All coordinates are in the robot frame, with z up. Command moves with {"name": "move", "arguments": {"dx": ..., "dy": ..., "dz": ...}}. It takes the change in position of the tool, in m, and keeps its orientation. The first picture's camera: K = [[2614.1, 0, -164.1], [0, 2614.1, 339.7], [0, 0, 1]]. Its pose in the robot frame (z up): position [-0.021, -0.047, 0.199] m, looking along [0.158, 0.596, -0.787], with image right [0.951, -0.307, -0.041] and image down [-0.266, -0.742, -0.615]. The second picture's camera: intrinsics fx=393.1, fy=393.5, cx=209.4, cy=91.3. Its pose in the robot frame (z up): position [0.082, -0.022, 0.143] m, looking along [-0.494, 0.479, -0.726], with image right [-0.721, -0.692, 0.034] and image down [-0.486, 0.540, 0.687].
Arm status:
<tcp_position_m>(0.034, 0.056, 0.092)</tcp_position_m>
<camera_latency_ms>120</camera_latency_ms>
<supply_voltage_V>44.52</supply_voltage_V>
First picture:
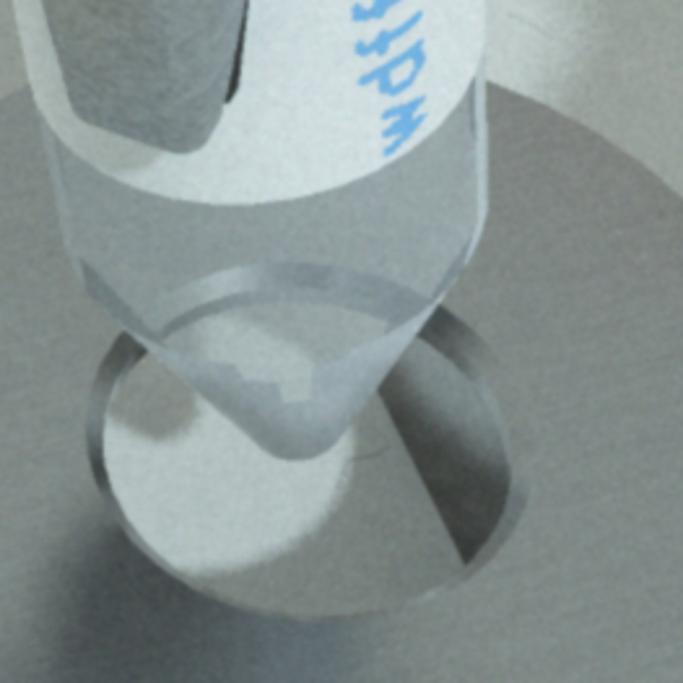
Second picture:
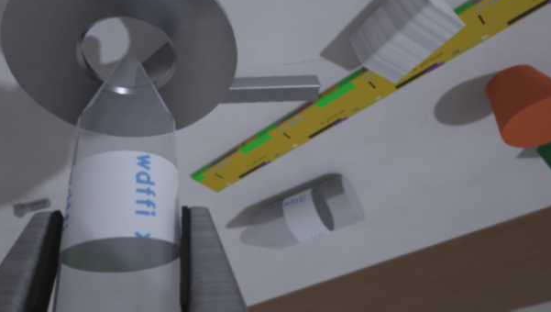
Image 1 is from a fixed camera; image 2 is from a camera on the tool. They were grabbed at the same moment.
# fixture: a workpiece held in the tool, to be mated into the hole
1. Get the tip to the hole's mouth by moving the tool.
{"name": "move", "arguments": {"dx": 0.001, "dy": 0.000, "dz": -0.002}}

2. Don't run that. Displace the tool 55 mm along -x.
{"name": "move", "arguments": {"dx": -0.055, "dy": 0.000, "dz": 0.000}}
